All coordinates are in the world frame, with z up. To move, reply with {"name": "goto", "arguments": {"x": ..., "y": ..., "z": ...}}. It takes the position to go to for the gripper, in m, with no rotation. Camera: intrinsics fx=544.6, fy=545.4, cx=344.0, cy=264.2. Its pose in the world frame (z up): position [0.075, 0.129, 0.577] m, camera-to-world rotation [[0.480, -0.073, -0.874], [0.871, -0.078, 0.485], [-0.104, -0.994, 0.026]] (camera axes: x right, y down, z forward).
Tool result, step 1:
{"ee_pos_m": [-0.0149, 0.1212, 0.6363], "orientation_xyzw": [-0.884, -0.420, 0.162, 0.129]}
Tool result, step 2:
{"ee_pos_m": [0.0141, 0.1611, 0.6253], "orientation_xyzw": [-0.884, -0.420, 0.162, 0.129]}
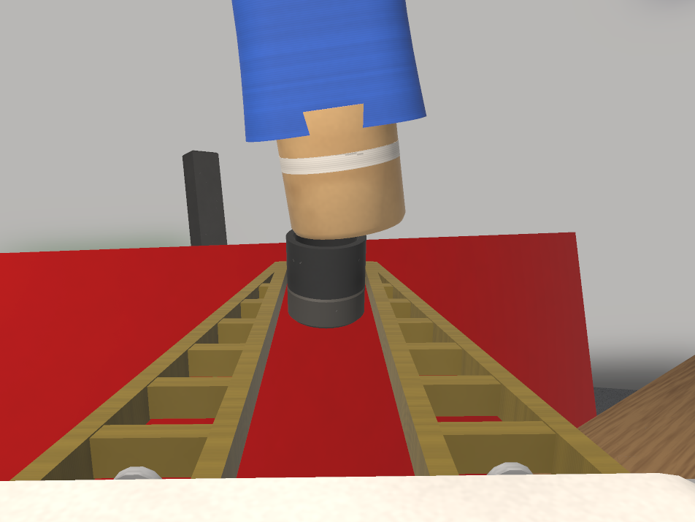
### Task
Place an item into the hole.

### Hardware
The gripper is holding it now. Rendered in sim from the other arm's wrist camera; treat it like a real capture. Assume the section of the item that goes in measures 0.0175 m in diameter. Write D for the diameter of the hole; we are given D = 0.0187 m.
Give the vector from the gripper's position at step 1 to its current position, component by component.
[0.0290, 0.0399, -0.0110]
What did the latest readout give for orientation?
[-0.884, -0.420, 0.162, 0.129]
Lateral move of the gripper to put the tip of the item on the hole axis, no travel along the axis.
{"name": "goto", "arguments": {"x": -0.0466, "y": 0.1916, "z": 0.6551}}
